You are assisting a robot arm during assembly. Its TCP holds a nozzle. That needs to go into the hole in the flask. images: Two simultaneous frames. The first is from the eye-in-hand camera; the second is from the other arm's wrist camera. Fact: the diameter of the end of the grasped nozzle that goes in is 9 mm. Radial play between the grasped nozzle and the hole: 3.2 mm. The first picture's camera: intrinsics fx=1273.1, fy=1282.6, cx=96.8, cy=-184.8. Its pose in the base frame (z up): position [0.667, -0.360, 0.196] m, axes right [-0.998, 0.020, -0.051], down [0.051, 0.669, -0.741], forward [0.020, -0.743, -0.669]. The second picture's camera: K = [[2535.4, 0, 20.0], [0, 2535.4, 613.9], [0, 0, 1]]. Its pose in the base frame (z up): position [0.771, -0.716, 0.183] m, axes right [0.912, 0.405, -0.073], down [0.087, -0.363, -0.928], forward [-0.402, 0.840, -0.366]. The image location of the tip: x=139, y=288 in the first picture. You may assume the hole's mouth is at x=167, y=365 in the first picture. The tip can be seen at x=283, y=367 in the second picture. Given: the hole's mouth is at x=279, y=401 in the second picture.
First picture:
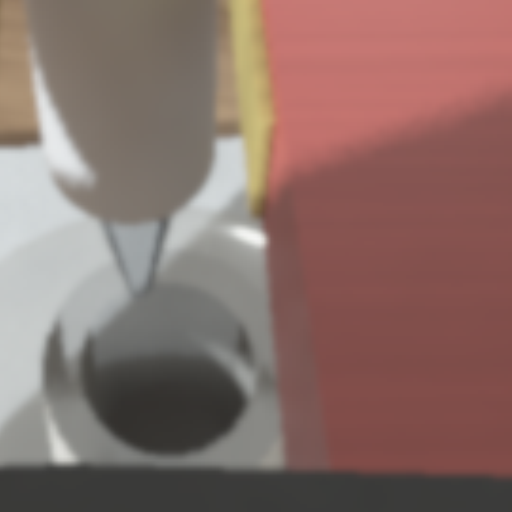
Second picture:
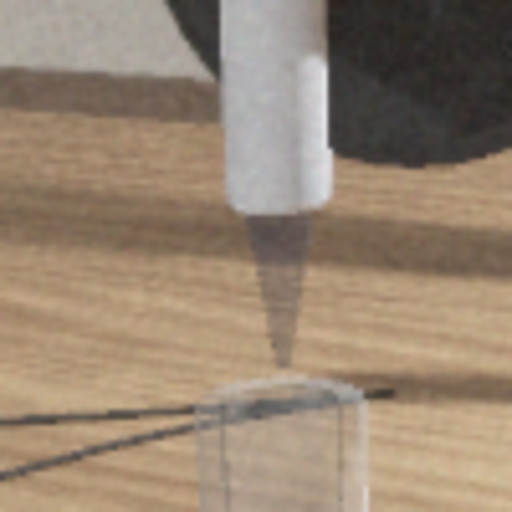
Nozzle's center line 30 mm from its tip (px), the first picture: x=126, y=84
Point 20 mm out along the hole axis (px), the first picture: x=163, y=247
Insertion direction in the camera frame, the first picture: [0.05, 0.74, 0.67]
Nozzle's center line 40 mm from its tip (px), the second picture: x=273, y=54
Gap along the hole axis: 6 mm
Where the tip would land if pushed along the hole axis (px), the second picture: x=285, y=411
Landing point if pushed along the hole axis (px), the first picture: x=141, y=321
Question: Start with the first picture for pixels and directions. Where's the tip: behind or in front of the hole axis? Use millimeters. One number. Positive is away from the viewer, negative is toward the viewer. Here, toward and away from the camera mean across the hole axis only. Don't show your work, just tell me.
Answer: 4
